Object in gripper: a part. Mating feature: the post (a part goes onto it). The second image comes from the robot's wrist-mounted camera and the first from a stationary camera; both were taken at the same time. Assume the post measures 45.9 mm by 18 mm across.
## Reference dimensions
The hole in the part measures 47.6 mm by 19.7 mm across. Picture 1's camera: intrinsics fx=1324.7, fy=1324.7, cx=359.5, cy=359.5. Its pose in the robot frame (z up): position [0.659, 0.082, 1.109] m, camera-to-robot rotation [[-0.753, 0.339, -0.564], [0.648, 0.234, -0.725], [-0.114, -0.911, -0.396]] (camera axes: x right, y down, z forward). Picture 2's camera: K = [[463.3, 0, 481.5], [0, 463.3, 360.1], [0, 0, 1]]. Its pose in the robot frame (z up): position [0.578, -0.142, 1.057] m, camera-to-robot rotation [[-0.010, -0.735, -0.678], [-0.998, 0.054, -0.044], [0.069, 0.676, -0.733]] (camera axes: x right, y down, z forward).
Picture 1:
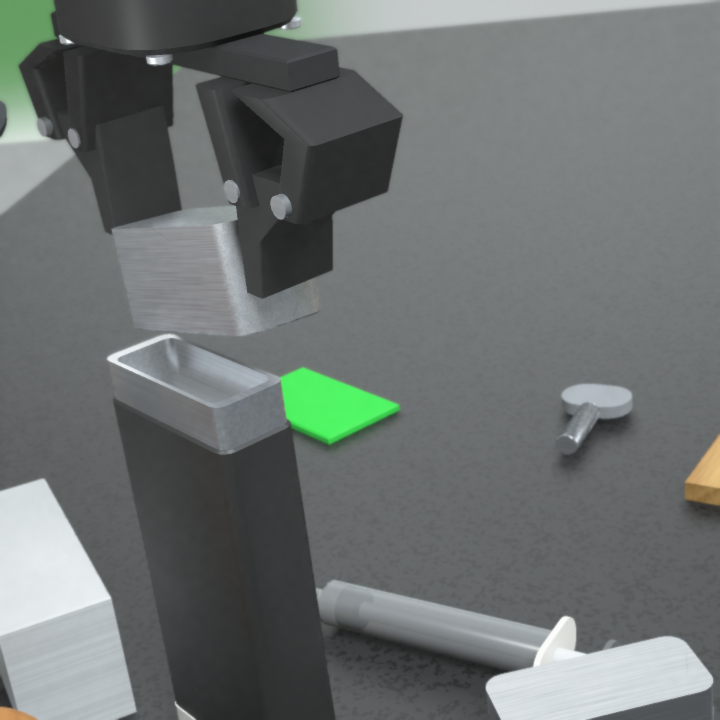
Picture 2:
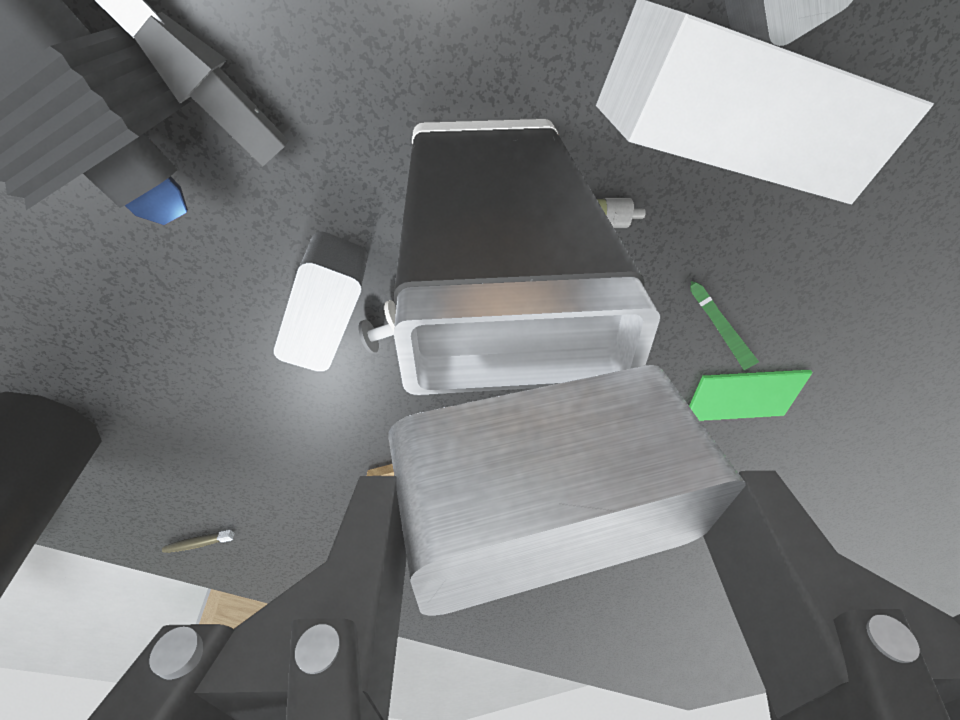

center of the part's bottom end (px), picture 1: x=224, y=319
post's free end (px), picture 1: x=190, y=368
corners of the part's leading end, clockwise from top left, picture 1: x=127, y=328, x=206, y=304, x=330, y=308, x=246, y=337
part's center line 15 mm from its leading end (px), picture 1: x=210, y=254
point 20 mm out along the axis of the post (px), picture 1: x=175, y=284
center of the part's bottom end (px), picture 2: x=529, y=426
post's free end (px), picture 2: x=526, y=354
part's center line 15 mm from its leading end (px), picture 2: x=560, y=499
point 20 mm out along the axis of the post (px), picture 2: x=545, y=443
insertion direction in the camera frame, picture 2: [-0.07, -0.68, 0.73]
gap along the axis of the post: 8.0 mm
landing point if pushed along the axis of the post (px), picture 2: x=523, y=395
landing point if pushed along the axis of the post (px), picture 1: x=230, y=351
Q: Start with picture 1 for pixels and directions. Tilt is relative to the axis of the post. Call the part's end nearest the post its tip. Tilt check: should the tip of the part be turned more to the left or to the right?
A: left
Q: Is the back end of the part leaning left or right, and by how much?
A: Left, 2.7°
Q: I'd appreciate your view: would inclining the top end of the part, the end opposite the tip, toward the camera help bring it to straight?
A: Yes
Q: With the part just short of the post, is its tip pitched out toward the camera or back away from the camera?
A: Out toward the camera
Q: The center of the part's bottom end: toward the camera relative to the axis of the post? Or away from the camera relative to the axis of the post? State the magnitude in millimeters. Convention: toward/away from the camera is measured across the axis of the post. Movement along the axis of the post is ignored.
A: 5.7 mm away
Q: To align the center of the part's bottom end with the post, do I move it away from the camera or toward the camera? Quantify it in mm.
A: 5.7 mm toward
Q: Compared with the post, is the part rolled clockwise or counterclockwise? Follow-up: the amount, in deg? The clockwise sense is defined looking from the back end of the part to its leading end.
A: 0.1° counterclockwise
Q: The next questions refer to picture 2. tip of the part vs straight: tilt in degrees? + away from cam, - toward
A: -5.5°
